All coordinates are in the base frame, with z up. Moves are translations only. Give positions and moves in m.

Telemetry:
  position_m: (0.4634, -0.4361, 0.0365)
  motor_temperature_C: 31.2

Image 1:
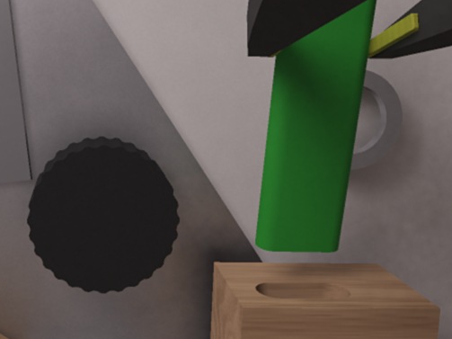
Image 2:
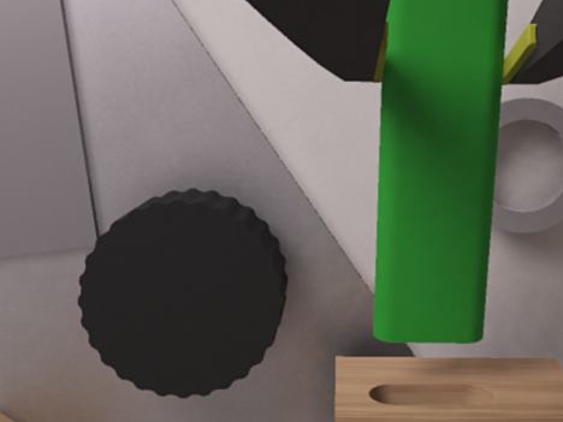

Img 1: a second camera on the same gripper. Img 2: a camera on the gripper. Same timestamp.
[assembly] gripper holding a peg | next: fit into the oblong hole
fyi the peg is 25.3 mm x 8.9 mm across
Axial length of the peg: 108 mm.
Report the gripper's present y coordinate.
-0.4361 m
